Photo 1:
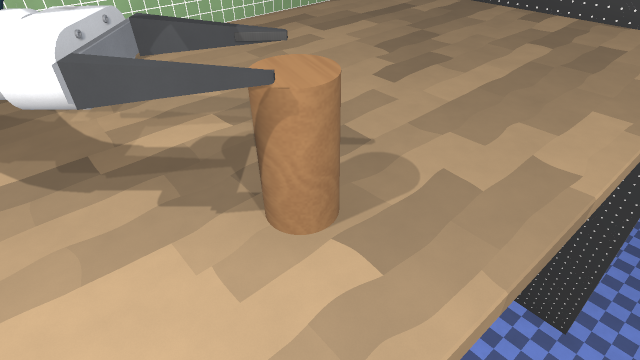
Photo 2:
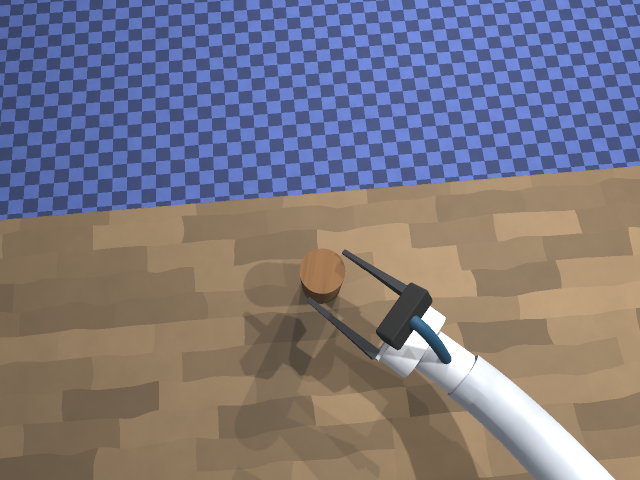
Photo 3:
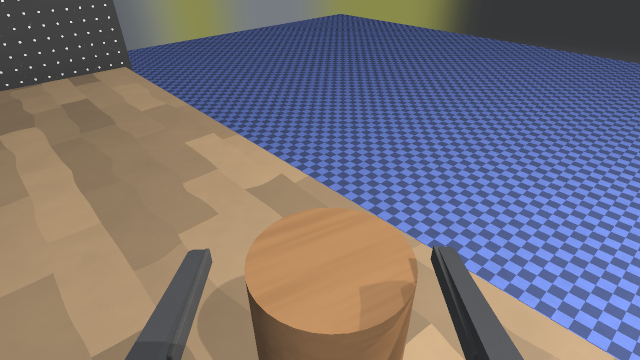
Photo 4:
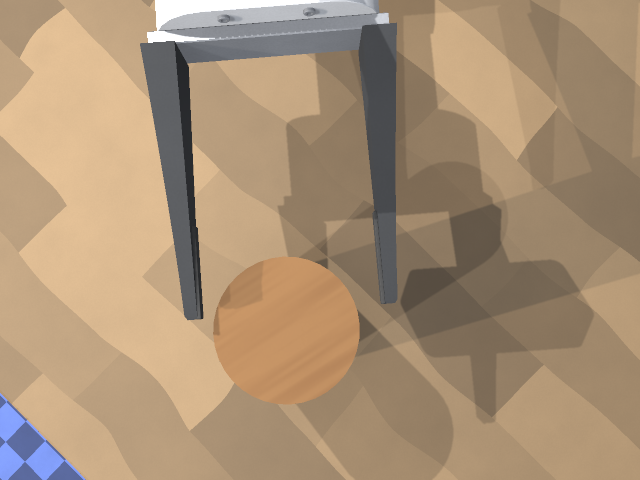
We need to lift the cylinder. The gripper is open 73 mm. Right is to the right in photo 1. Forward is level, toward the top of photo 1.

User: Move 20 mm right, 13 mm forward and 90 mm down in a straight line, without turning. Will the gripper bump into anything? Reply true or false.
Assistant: true
